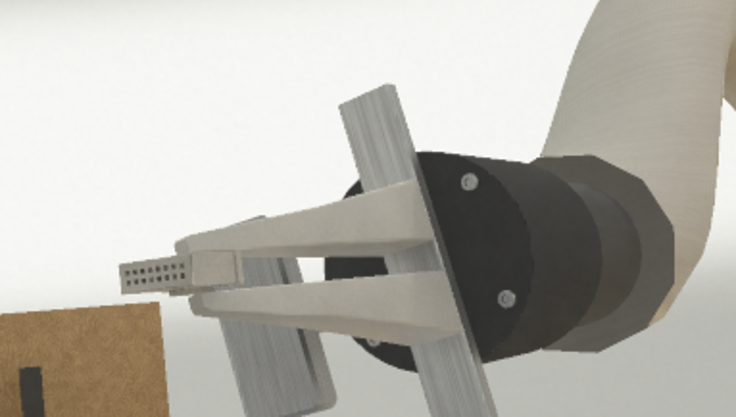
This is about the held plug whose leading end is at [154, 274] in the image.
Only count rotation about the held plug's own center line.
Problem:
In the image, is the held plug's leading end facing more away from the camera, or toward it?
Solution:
toward
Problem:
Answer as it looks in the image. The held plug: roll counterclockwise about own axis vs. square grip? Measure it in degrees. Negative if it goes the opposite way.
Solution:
-10.7
